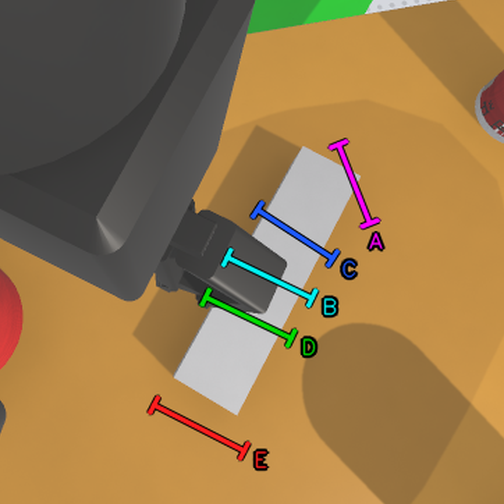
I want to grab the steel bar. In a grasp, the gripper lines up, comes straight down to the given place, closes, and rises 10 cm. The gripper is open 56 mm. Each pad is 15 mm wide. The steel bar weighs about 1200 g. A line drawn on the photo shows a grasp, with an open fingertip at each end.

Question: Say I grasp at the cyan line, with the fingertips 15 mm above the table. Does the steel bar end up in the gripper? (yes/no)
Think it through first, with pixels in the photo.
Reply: Open fingertips: (227, 257) and (312, 298)
Way in: clear.
The fingers overlap it by 8 mm from their tips.
Width at the pads: 40 mm
Once gripped, the pads press on it head-on.
Weight: about 1200 g
Center of mass: (267, 275), 2 mm horizontally from the middle of where it's gripped
The pads can hold that.
Answer: yes
